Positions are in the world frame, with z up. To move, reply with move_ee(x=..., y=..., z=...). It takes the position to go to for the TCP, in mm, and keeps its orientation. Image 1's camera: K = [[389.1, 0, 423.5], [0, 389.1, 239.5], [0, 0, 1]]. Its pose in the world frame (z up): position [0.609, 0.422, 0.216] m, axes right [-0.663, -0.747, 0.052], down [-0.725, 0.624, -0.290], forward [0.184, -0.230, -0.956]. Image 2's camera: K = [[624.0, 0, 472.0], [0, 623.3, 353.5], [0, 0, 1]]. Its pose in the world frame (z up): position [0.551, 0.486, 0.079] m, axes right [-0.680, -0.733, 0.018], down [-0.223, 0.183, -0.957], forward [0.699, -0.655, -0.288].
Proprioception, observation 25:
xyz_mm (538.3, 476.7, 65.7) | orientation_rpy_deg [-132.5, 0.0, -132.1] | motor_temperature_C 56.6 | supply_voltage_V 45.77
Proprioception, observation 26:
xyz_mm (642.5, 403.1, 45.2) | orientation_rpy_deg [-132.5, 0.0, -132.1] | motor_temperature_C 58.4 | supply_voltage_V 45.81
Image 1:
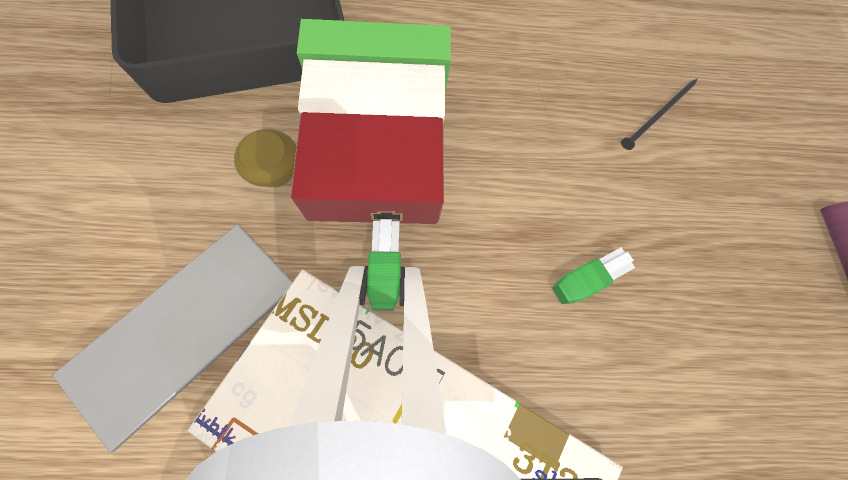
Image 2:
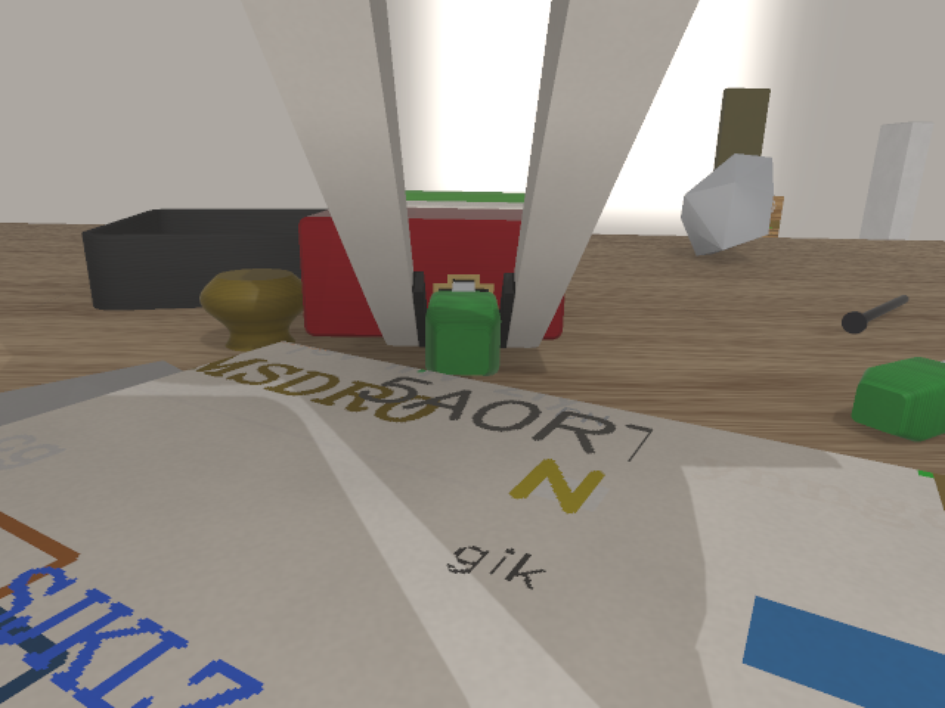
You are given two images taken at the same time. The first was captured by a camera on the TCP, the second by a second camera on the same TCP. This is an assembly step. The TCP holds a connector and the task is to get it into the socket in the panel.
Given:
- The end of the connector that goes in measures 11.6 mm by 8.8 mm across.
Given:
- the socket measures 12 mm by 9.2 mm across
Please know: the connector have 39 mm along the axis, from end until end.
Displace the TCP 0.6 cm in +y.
move_ee(x=642.5, y=409.1, z=45.2)

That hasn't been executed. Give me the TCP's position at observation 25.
(538.3, 476.7, 65.7)
